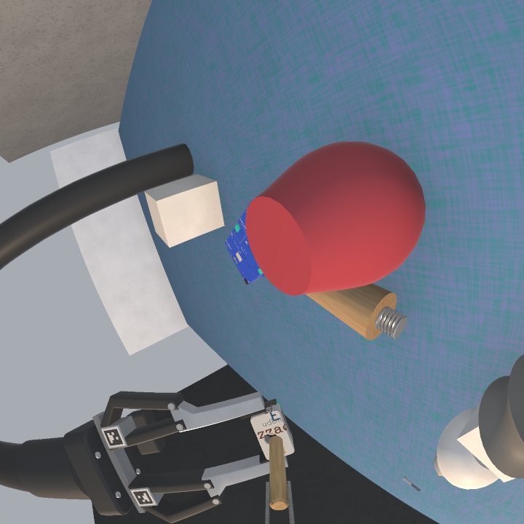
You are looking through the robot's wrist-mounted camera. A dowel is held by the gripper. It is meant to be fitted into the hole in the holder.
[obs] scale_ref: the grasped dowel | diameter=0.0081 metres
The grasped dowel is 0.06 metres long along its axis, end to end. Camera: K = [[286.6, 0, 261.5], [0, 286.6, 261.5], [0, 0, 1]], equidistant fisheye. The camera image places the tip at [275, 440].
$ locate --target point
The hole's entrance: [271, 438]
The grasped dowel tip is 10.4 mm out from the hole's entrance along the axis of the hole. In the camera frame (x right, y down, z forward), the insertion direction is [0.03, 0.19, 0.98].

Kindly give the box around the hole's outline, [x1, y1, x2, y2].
[264, 433, 277, 444]

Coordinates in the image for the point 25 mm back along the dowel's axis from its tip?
[277, 463]

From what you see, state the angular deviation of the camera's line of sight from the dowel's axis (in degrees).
31 degrees

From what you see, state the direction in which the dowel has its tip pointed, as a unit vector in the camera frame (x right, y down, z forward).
[0.02, 0.08, 1.00]

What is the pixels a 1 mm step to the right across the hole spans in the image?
1.6

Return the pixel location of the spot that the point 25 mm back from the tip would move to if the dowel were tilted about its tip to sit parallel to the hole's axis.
[276, 459]

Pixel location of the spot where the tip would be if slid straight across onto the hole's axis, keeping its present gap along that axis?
[271, 445]

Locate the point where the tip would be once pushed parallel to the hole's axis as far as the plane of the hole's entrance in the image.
[275, 433]

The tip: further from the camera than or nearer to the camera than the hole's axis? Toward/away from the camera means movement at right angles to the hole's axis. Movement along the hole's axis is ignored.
Nearer

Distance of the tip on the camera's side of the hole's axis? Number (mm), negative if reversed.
+3

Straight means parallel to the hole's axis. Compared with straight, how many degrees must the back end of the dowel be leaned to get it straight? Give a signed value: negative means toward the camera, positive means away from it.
-6°

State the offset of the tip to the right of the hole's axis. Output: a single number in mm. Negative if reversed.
+3

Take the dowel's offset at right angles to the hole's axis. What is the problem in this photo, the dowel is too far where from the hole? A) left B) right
B

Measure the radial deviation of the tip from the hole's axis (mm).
4 mm
